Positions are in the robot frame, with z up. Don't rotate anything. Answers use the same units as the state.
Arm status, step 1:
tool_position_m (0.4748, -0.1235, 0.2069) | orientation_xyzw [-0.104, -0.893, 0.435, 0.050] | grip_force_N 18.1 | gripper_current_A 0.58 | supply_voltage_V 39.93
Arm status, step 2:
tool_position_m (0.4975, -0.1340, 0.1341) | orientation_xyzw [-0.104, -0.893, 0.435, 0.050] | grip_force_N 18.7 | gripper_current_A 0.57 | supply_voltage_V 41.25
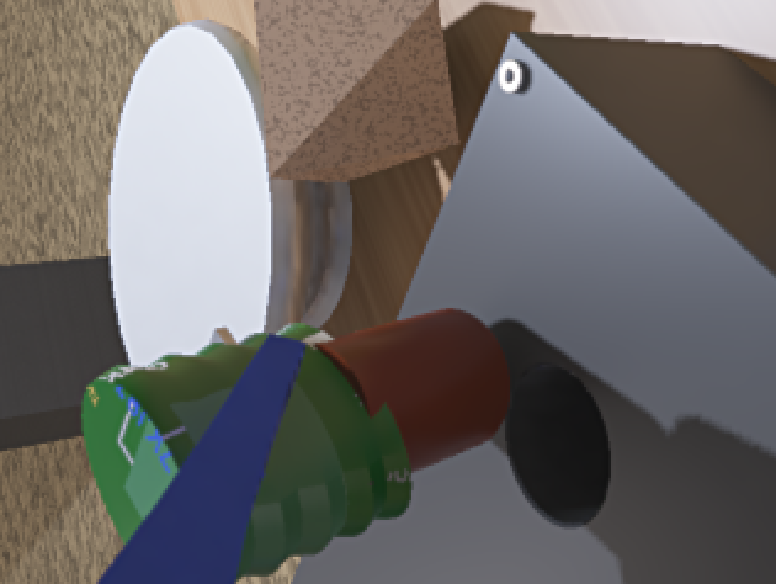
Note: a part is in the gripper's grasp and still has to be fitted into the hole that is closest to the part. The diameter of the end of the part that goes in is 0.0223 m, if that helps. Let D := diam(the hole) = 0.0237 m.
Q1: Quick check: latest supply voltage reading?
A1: 41.25 V
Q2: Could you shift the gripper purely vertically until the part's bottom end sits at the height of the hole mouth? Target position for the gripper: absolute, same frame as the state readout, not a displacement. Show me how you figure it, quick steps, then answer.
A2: Now at (0.4975, -0.1340, 0.1341)
Move by (0.0000, 0.0000, -0.0056)
x: 0.4975 + 0.0000 = 0.4975
y: -0.1340 + 0.0000 = -0.1340
z: 0.1341 - 0.0056 = 0.1285
=> (0.4975, -0.1340, 0.1285)
